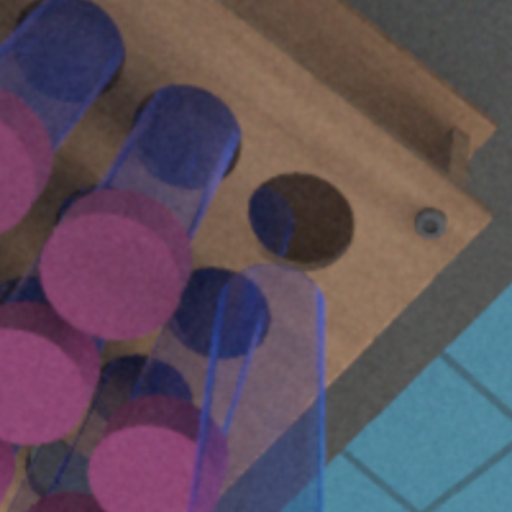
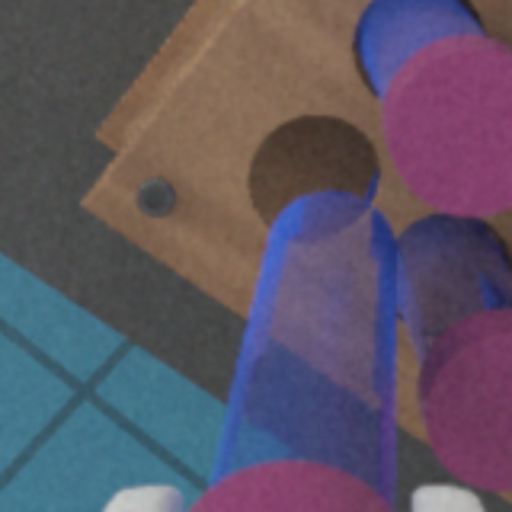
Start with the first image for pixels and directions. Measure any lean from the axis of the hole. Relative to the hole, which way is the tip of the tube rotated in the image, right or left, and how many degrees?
Left, 6 degrees
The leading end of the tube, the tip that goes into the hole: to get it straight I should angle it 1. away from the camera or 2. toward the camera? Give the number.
2
